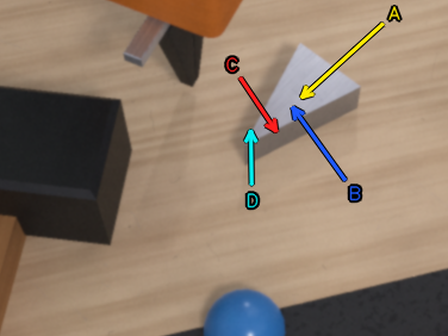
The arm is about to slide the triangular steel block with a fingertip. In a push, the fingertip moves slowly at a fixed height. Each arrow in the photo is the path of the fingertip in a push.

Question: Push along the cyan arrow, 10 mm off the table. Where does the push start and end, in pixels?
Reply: From (251, 184) to (250, 131)

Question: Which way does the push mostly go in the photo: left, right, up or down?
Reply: up

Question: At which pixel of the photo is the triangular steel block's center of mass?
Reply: (301, 101)

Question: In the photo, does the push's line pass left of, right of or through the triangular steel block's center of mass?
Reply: Left of it

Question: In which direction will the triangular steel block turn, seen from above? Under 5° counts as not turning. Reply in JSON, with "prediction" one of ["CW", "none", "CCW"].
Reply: {"prediction": "CW"}
